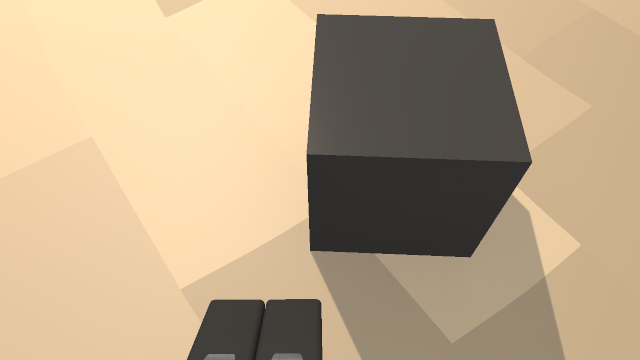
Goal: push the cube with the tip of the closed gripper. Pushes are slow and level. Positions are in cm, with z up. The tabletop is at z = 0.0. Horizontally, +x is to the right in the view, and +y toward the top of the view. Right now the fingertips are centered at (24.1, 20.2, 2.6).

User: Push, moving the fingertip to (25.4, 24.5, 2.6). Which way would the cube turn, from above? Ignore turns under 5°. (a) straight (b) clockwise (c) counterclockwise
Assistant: b

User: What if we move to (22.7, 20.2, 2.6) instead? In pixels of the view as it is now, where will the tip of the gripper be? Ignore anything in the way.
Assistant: (189, 315)

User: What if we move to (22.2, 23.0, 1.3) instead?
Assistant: (200, 221)
